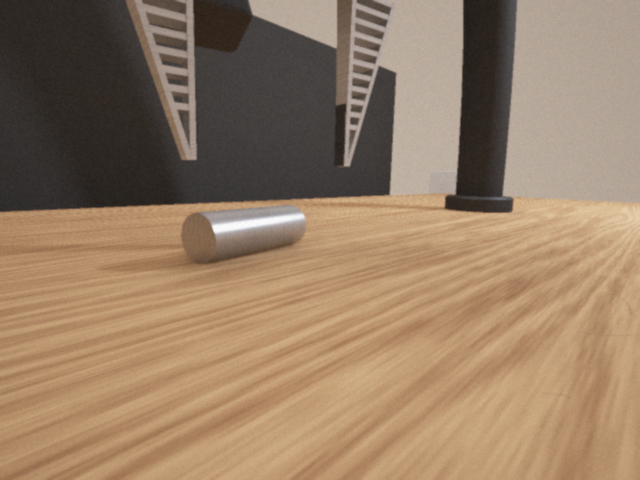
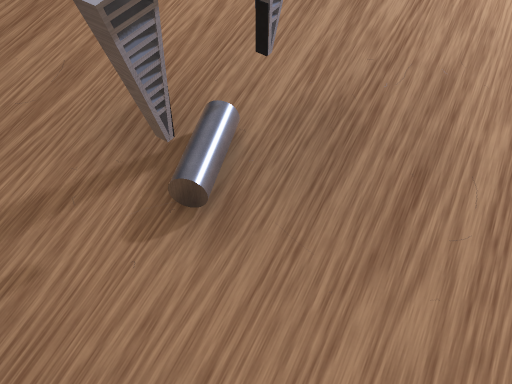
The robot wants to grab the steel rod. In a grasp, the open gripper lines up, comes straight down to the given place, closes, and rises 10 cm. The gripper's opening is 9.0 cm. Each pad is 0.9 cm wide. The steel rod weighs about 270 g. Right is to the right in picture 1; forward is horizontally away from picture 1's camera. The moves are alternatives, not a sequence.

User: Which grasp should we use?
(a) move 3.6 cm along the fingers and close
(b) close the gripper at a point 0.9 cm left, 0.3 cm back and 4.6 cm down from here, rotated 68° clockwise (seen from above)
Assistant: (b)
